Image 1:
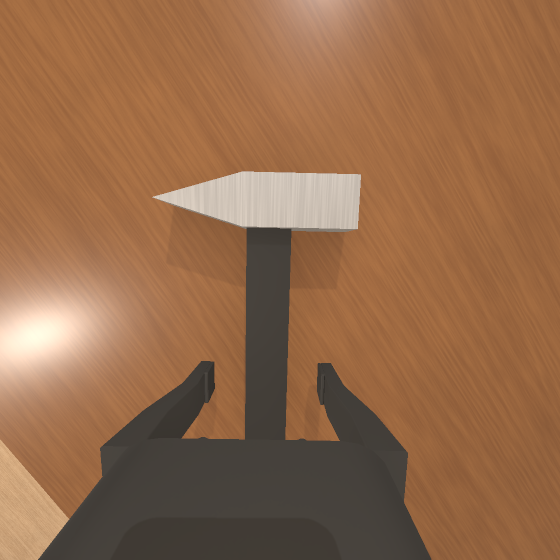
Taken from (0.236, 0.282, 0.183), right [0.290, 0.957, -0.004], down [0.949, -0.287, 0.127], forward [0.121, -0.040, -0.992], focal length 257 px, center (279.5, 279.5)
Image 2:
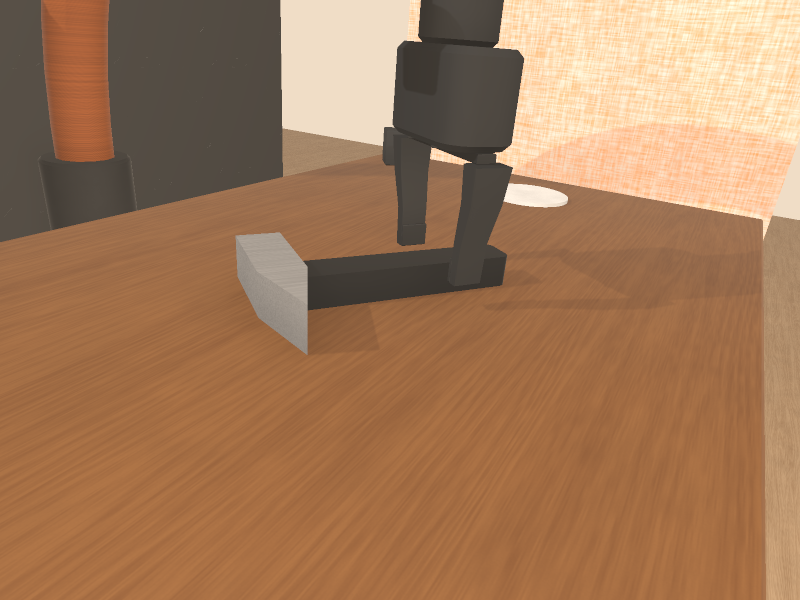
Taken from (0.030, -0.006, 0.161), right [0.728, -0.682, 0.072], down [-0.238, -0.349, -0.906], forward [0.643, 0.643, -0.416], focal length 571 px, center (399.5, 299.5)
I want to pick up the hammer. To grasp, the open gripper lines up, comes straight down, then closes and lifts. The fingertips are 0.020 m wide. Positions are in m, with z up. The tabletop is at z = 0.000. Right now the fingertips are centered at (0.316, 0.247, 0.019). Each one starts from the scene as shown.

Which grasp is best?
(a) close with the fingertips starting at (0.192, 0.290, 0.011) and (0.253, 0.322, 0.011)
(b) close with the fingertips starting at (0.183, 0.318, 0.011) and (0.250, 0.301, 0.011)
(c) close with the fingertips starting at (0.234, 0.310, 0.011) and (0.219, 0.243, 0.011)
(b)

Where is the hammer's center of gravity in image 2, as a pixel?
(286, 279)

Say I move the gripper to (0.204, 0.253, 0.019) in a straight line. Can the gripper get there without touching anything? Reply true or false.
false

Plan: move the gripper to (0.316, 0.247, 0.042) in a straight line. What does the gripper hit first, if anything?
Nothing

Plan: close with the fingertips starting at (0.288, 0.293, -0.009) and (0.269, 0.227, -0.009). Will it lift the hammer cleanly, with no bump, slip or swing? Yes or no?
No

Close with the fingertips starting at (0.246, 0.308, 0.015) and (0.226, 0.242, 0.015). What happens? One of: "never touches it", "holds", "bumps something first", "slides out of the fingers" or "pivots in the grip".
holds
